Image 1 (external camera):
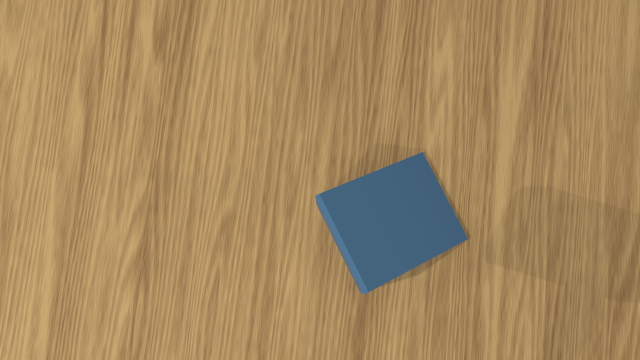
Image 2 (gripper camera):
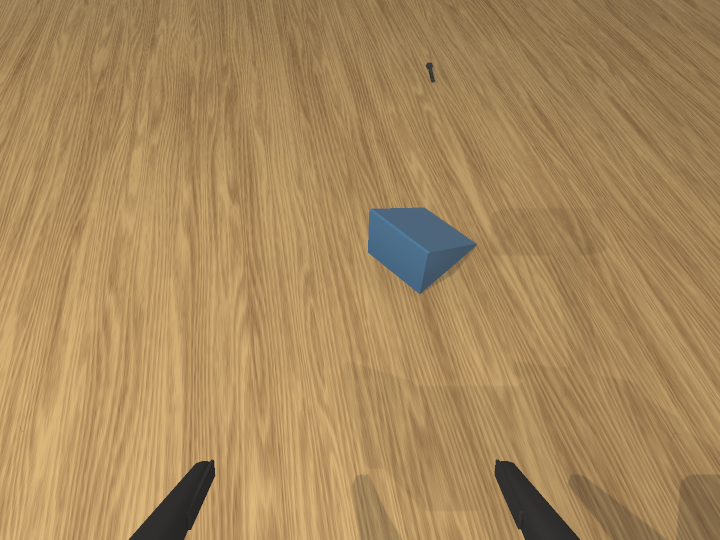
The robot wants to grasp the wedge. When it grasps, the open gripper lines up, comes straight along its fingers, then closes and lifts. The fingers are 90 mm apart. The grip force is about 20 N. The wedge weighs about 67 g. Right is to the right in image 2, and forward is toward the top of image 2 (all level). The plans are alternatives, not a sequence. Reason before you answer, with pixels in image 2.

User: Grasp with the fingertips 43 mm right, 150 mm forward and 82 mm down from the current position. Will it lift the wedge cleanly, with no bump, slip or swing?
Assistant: Open fingertips: (352, 257) and (490, 258)
Their height above the table: 24 mm
Way in: clear.
The fingers overlap it by 19 mm from their tips.
They meet a corner or a slope.
That's too steep for friction to hold.
Answer: No.

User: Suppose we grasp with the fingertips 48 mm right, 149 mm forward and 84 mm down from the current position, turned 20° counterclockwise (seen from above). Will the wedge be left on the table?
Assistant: Open fingertips: (365, 280) and (490, 243)
Their height above the table: 21 mm
Way in: clear.
The fingers overlap it by 14 mm from their tips.
They meet a corner or a slope.
That's too steep for friction to hold.
Answer: Yes.

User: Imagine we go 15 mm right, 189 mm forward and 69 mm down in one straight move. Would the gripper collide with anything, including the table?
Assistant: Path of the gripper's tip: (355, 467) to (379, 200)
Height above the table: 105 mm to 37 mm
Nothing is in the way.
Answer: No

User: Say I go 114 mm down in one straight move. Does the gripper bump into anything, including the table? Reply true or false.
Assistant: Path of the gripper's tip: (355, 467) to (355, 524)
Height above the table: 105 mm to -9 mm
After 104 mm, a finger hits the table at (264, 526).
Answer: true
